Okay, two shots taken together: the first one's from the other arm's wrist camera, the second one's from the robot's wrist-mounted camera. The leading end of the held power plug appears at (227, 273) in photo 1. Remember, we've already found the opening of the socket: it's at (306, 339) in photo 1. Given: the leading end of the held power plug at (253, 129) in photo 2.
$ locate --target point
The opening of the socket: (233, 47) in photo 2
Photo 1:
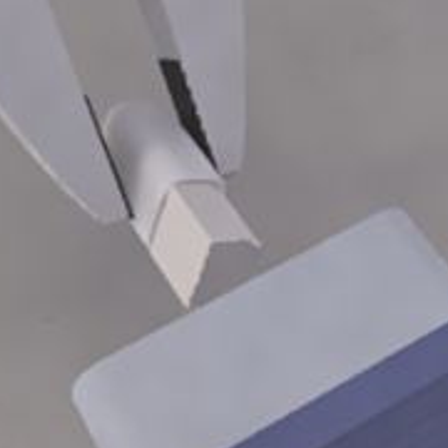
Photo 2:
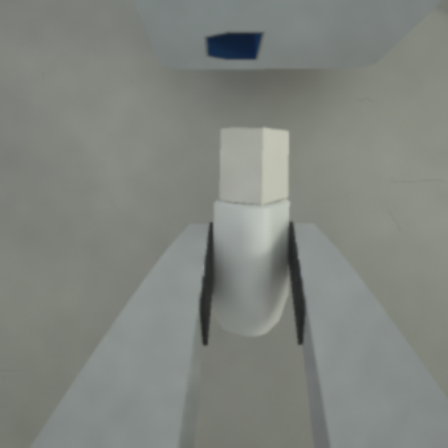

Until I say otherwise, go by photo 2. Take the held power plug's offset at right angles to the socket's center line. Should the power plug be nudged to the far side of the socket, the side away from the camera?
No
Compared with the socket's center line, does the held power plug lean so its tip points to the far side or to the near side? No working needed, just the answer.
Near side
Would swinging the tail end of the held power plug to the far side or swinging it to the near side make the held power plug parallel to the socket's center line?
Near side
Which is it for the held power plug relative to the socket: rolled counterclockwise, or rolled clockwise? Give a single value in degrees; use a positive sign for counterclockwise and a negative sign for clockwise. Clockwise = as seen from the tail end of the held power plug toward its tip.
+30
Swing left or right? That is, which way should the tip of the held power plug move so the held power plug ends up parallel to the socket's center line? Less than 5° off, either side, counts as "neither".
neither
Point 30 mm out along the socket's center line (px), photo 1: (225, 226)
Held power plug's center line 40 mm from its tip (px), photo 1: (141, 152)
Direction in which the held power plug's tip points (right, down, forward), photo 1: [0.51, 0.69, -0.51]
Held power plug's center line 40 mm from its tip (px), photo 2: (251, 290)
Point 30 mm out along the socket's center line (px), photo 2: (235, 162)
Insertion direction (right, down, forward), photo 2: [-0.03, -0.98, 0.20]
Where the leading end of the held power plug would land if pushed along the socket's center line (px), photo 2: (251, 49)
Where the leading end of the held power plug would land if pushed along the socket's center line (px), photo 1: (284, 356)
